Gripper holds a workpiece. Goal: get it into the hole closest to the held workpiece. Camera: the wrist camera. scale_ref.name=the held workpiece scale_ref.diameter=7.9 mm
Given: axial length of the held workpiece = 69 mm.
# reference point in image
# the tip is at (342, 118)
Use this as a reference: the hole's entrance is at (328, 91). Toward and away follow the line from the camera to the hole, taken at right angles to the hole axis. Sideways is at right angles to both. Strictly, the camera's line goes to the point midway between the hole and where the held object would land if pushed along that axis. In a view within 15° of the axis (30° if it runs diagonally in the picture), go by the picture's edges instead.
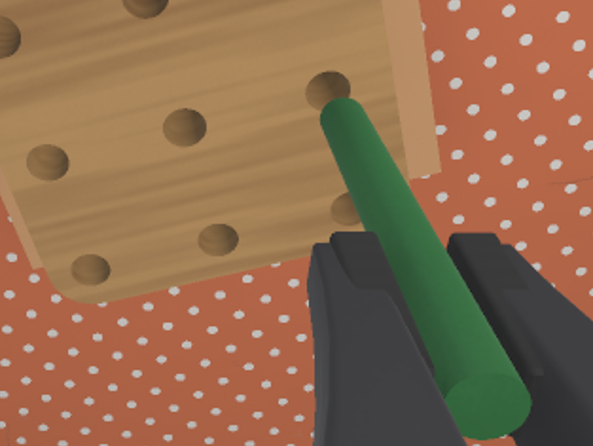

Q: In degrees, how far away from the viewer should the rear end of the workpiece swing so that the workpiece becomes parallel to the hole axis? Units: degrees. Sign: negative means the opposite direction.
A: 7
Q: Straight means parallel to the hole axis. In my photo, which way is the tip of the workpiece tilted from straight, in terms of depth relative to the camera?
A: Away from the camera
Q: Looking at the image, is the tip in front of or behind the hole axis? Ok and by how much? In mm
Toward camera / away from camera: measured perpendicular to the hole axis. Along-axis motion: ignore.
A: 0 mm
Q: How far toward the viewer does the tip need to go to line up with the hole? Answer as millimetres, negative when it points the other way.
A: 0
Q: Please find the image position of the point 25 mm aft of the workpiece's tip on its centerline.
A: (375, 185)
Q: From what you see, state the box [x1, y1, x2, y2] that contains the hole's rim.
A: [305, 71, 350, 111]
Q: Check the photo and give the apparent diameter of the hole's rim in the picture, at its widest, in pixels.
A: 46 px
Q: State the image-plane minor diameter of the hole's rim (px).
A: 39 px
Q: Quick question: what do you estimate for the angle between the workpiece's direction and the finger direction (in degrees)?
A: 9°
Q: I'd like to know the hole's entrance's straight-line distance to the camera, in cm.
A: 14.9 cm
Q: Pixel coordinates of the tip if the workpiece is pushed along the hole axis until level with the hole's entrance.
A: (328, 91)
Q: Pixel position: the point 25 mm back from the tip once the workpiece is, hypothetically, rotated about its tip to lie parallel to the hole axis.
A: (385, 199)
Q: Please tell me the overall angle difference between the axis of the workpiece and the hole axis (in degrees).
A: 7°
